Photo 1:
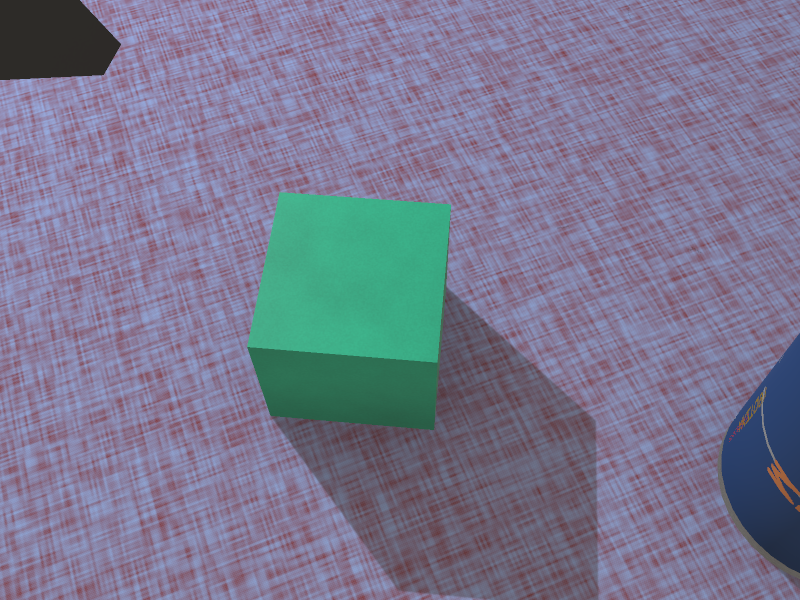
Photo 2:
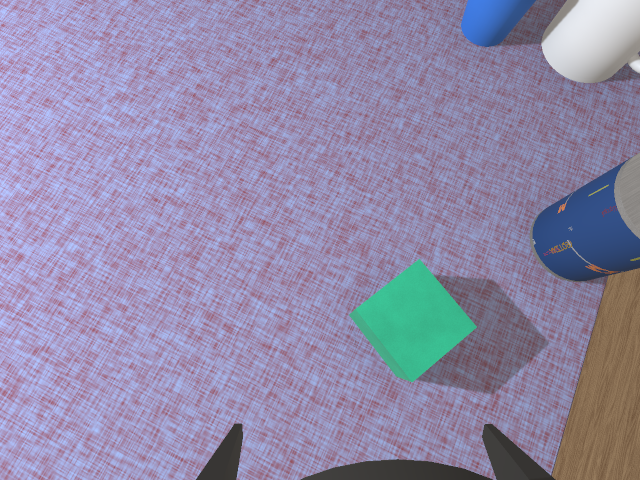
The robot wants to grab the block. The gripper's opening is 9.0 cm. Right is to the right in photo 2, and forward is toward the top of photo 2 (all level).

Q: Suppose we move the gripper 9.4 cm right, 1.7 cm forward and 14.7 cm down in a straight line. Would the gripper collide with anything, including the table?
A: Yes.
